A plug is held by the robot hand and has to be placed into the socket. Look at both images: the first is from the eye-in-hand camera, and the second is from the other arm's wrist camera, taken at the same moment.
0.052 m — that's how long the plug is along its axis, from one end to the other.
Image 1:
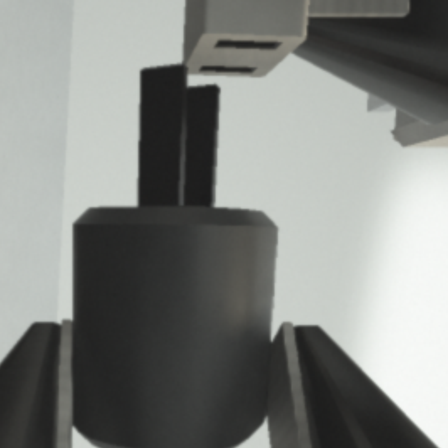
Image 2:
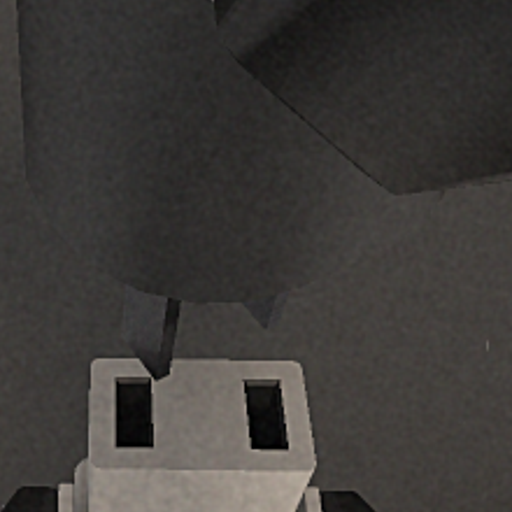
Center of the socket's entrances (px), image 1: (237, 57)
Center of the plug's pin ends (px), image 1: (182, 76)
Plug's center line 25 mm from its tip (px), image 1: (176, 255)
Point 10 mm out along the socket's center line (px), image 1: (232, 132)
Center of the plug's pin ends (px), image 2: (199, 333)
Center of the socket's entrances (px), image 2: (199, 412)
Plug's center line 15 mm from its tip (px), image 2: (223, 212)
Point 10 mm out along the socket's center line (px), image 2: (215, 343)
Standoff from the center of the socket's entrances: 2.7 mm
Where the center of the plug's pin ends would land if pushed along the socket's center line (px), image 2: (196, 351)
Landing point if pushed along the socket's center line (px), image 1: (183, 55)
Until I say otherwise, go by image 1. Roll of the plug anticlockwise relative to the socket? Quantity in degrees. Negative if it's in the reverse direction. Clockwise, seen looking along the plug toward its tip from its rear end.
30
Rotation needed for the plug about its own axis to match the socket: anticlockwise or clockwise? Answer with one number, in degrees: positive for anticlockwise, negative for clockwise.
-30
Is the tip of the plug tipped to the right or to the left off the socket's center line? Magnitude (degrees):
1° left
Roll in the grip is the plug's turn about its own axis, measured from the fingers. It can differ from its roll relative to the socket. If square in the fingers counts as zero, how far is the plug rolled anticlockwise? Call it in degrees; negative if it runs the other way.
30
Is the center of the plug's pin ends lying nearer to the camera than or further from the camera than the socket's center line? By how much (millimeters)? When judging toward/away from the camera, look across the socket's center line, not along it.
1.3 mm nearer
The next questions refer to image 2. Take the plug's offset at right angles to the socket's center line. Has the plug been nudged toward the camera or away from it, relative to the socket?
Away from it
